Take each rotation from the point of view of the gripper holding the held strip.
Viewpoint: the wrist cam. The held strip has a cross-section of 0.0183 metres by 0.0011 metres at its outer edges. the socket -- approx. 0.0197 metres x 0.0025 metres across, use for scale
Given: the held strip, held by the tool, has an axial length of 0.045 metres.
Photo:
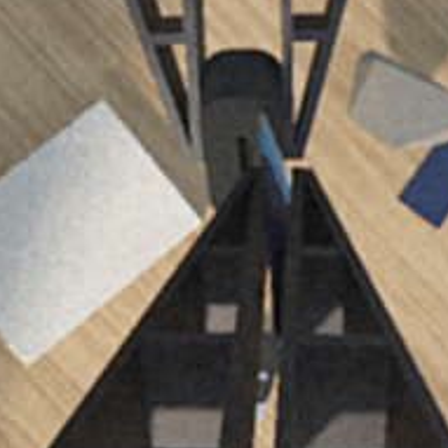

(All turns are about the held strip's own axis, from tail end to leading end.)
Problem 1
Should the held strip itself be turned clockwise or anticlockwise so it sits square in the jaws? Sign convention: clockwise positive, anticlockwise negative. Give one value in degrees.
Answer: 13
